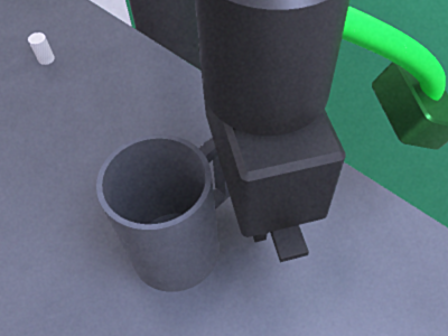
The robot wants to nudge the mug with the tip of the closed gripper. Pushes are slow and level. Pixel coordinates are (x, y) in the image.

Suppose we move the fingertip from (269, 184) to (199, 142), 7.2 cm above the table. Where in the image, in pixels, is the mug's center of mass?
(174, 217)

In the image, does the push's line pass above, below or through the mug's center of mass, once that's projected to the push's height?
Above it

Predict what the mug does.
It slides, and turns counterclockwise by about 35° (seen from above).
